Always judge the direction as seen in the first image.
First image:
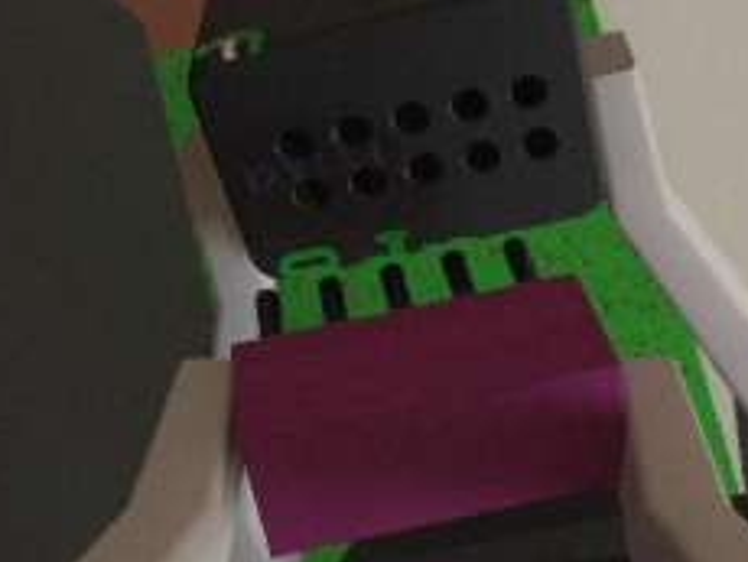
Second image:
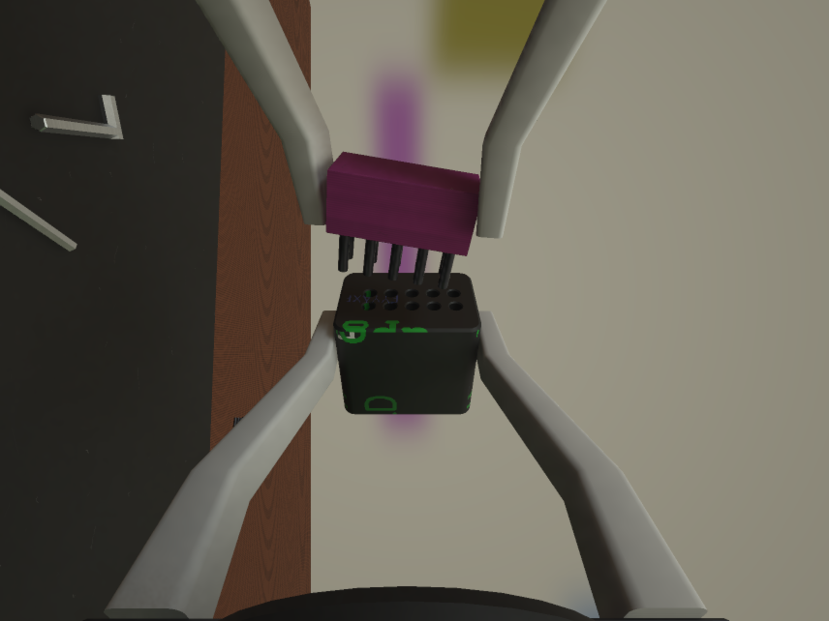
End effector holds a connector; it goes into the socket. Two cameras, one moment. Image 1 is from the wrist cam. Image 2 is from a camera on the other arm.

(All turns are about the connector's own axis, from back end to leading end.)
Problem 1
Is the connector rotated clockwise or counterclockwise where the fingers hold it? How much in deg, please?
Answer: Counterclockwise, 8°
